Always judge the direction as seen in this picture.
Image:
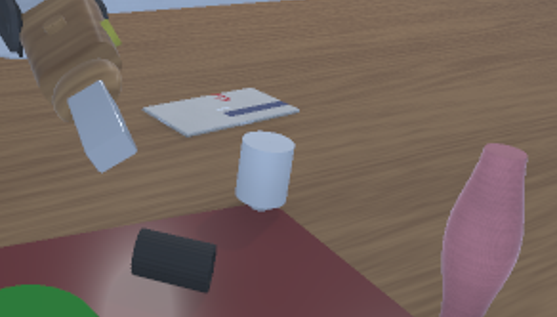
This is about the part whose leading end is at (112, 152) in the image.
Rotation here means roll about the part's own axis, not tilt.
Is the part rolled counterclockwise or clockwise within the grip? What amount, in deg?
Counterclockwise, 32°
